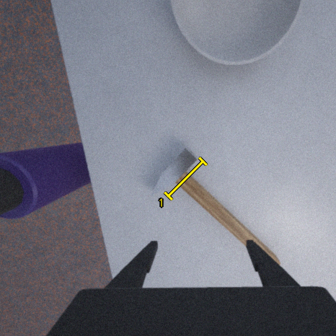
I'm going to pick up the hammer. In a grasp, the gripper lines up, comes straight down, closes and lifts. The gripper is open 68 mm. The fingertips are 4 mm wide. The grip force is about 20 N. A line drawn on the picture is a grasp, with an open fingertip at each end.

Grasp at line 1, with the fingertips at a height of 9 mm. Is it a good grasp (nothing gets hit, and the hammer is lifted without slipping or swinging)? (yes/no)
yes
